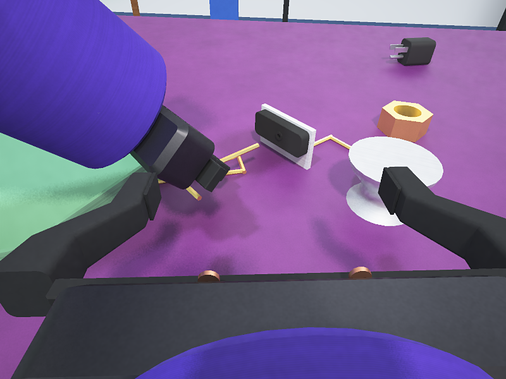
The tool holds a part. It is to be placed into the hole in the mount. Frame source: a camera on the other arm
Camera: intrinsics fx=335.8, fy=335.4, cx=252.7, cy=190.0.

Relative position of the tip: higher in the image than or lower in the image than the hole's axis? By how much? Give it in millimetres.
0 mm

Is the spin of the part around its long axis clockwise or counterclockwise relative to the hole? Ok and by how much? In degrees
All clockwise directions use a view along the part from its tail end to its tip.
Unclear from this view: probably between 34° clockwise and 47° counterclockwise. A closer look or another angle would help.

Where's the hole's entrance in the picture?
[278, 136]

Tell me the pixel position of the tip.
[258, 145]

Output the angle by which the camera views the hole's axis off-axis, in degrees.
52°

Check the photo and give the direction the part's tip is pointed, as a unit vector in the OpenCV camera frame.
[0.76, -0.40, 0.50]

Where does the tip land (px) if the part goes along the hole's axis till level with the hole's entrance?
[278, 136]
